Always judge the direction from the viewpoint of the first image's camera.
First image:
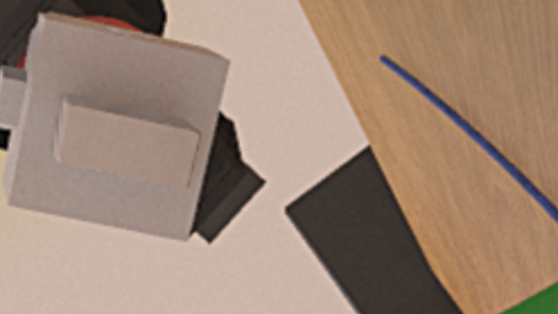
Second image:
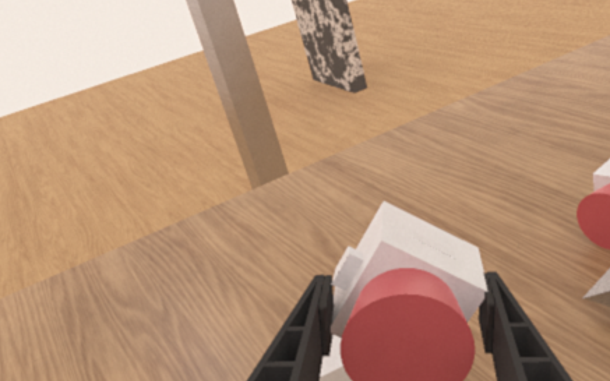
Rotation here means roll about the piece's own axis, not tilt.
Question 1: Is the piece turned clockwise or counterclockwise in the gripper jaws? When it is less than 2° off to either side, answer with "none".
Counterclockwise
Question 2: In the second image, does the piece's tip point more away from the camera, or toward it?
Away
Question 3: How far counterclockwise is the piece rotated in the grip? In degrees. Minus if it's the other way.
+30
